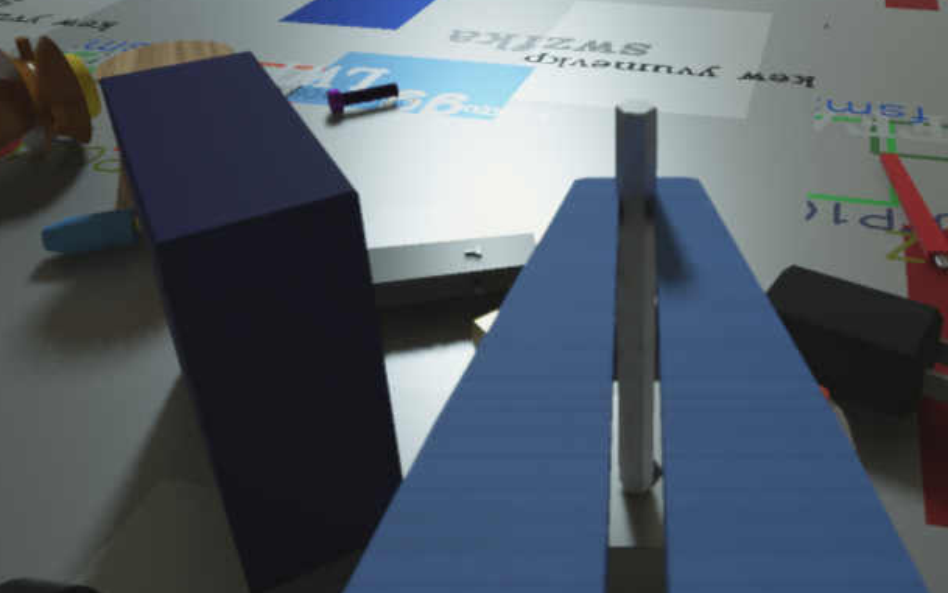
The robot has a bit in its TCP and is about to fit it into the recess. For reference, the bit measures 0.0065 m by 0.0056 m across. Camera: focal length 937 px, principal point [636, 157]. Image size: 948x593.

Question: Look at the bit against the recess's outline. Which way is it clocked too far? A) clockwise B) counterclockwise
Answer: A

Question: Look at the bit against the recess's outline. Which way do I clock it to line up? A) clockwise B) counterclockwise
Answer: B

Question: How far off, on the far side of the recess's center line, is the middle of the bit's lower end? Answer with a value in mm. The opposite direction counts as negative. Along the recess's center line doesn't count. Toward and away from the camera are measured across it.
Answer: -3.1

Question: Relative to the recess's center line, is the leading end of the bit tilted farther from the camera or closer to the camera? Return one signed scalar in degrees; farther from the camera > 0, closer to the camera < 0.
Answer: 0

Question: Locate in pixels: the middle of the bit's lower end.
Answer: [635, 482]

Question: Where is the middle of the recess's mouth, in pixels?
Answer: [643, 472]

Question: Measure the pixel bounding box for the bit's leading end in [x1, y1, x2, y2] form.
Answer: [619, 470, 652, 494]

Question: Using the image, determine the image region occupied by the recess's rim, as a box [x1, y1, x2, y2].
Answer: [627, 460, 660, 484]

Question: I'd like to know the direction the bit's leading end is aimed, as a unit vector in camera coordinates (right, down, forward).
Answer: [0.00, 0.89, 0.46]

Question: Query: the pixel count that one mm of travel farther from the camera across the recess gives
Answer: 4.0

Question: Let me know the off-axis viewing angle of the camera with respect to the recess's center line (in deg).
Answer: 44°

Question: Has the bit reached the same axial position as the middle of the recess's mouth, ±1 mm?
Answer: Yes

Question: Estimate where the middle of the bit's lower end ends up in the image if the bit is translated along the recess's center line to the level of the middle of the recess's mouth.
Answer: [635, 484]
